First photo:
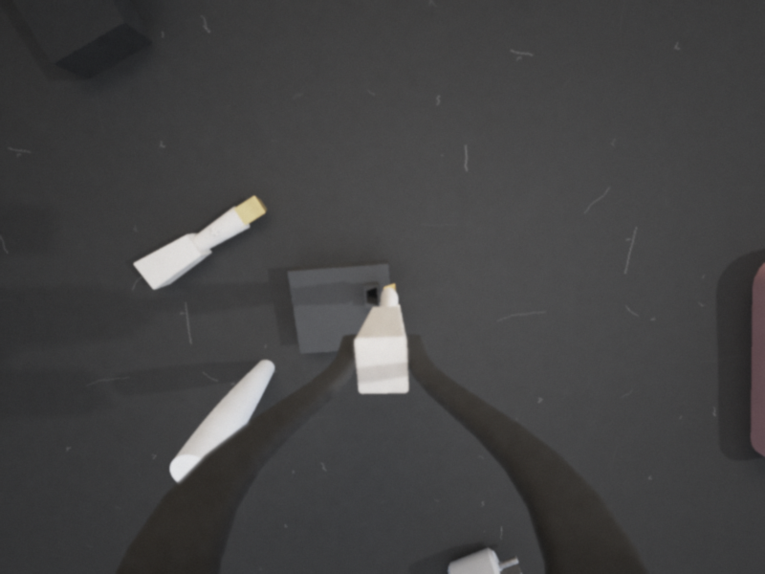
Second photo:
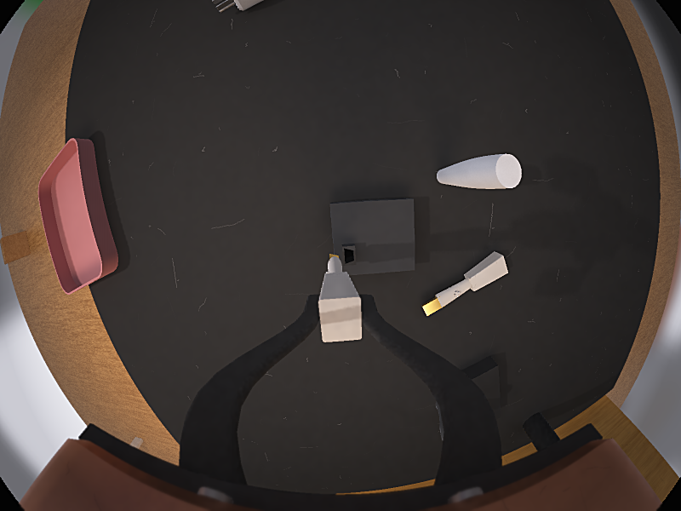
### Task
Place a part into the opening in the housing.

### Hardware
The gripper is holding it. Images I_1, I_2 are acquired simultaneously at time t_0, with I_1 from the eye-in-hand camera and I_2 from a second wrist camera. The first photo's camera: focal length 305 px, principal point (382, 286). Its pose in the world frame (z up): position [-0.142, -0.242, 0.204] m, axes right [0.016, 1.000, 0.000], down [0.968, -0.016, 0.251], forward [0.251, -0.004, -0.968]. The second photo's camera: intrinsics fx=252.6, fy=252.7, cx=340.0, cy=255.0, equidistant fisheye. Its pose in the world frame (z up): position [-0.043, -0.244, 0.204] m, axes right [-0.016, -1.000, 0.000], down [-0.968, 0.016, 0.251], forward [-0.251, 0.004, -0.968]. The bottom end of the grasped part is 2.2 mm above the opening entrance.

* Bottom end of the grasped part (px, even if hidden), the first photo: (390, 292)
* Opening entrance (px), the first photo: (372, 296)
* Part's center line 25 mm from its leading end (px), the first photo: (388, 305)
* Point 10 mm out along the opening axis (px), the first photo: (371, 301)
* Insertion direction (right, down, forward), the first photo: [0.00, -0.25, 0.97]
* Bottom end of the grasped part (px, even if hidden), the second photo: (334, 260)
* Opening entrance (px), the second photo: (349, 255)
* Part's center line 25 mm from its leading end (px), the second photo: (335, 271)
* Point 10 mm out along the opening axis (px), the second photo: (349, 259)
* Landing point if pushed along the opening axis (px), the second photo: (334, 259)
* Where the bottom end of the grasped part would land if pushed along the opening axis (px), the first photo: (390, 291)

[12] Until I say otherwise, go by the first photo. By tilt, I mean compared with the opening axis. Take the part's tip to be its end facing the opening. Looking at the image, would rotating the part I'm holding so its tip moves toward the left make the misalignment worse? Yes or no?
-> No

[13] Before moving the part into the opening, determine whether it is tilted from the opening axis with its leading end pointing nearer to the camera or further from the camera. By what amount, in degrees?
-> 0°

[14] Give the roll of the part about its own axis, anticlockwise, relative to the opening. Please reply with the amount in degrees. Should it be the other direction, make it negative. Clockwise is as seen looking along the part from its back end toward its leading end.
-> -1

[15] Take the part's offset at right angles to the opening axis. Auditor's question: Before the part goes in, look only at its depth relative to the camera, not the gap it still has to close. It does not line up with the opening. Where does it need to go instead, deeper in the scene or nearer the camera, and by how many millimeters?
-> Deeper in the scene, 3 mm

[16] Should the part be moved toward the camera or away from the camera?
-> away from the camera
